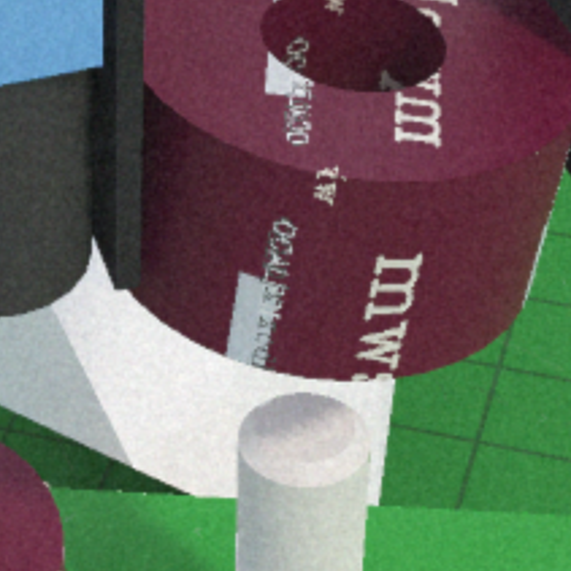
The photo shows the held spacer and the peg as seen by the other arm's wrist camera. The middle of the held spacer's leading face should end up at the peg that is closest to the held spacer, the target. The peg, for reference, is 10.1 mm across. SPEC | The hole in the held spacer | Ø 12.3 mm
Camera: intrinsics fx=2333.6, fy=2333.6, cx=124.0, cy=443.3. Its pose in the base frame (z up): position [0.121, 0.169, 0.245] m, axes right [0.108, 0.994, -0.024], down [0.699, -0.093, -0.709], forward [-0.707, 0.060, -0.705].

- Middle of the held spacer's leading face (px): (314, 236)
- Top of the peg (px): (304, 427)
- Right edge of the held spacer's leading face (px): (531, 264)
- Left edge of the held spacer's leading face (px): (97, 208)
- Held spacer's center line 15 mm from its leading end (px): (349, 58)
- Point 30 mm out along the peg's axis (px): (318, 101)
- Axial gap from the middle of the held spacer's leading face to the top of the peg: 16.9 mm
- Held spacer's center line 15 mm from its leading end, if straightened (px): (322, 60)
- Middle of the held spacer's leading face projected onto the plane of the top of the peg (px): (307, 409)
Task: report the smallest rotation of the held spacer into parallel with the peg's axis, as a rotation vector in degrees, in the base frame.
[7, 0, 0]
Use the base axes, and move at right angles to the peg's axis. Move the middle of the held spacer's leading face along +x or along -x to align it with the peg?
+x
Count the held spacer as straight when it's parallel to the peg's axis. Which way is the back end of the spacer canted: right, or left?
It's canted right.
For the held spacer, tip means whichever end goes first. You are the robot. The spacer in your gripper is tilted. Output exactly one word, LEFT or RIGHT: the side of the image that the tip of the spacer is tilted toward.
LEFT
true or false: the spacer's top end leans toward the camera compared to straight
false
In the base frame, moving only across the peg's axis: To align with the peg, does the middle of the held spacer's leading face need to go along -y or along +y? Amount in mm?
-y, 0.5 mm
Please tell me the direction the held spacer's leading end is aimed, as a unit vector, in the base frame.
[0.01, -0.12, -0.99]
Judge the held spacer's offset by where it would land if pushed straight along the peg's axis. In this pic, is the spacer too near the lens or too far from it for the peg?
Too far
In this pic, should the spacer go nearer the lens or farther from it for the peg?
Nearer
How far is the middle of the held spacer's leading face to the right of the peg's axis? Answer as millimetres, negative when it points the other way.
+0.1
